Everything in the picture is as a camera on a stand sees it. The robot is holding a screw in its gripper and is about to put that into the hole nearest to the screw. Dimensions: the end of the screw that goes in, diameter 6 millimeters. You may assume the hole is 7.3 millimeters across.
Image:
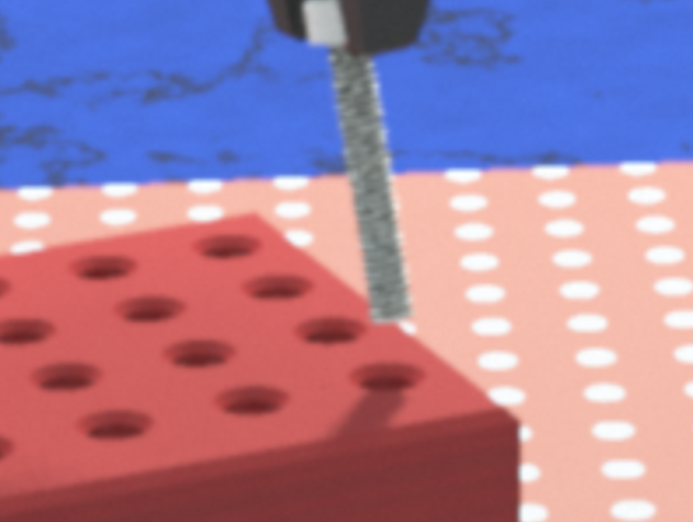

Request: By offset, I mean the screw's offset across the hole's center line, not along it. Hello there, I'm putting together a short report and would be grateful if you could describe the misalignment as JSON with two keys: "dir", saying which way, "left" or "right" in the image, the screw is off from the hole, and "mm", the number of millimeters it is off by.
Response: {"dir": "right", "mm": 0.8}
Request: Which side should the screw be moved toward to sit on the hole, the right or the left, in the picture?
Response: left
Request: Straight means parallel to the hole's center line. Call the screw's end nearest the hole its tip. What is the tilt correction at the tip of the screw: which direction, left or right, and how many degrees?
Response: Left, 8°
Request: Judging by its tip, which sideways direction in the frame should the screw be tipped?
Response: Left
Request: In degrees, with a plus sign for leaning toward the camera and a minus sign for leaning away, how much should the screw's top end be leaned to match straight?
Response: +11°
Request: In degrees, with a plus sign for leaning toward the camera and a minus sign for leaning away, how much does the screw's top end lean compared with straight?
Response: -11°
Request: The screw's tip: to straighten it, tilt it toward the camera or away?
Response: Away, by 11°.
